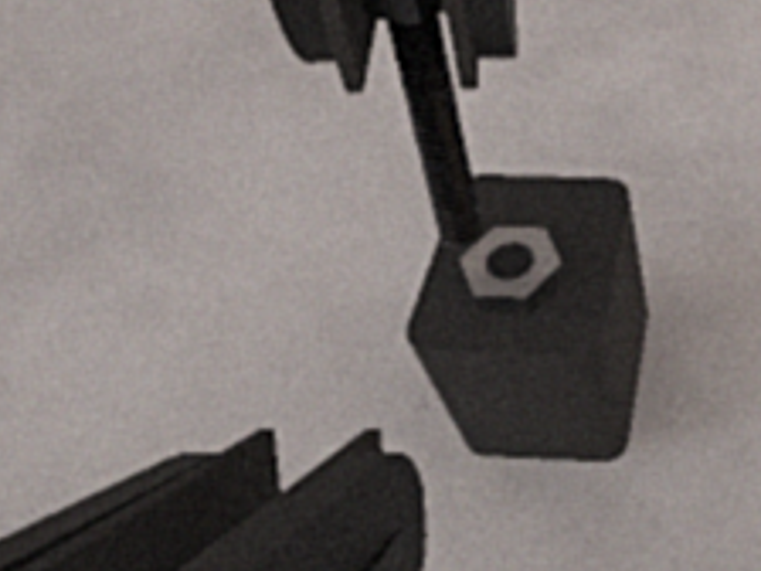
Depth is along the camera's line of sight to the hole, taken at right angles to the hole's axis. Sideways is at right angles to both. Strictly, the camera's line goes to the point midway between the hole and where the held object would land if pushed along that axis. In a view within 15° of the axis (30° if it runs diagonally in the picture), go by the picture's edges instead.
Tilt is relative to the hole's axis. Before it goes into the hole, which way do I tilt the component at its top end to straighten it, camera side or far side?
Camera side
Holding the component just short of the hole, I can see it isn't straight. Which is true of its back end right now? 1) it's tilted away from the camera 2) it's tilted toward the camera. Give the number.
1
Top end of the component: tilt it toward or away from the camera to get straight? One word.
toward
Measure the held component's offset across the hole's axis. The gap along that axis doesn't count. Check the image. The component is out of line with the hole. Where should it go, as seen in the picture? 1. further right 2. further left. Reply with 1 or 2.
1
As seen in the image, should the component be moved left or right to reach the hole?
Right
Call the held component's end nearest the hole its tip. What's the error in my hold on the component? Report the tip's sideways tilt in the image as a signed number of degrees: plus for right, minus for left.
-7°
